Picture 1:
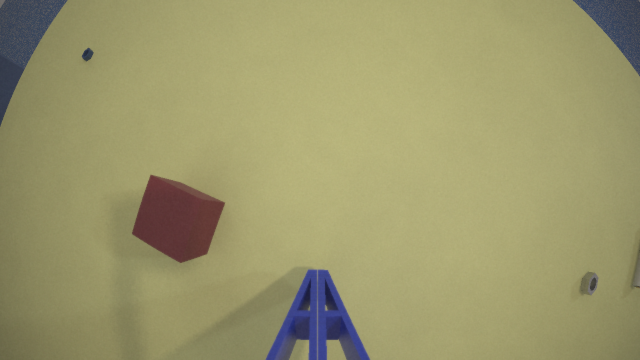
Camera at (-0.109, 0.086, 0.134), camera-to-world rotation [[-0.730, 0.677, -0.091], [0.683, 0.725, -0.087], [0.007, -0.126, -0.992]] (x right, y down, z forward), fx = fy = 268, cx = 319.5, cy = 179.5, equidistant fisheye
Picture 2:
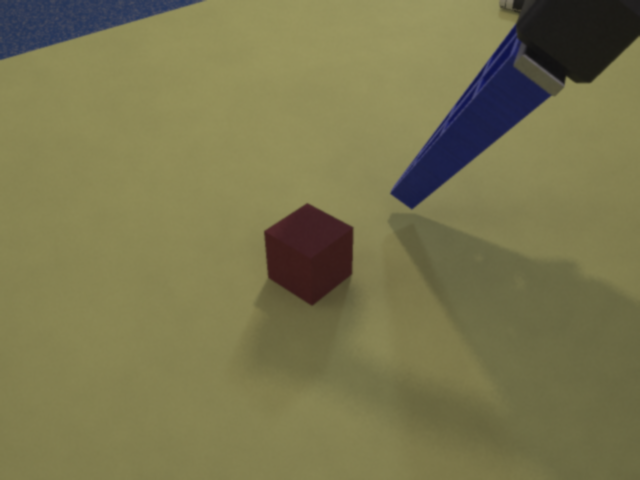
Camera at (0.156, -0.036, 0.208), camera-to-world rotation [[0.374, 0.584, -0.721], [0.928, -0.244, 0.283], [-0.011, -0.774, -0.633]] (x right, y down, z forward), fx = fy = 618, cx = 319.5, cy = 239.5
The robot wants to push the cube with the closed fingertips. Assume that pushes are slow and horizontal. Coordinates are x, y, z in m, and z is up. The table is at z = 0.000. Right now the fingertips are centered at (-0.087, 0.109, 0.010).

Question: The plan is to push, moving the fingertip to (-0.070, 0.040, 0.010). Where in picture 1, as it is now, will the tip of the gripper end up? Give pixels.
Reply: (197, 198)

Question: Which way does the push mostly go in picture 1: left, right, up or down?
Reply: left

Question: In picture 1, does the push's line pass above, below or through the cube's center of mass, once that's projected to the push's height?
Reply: Above it

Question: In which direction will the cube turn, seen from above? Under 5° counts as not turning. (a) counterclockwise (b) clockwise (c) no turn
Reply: a
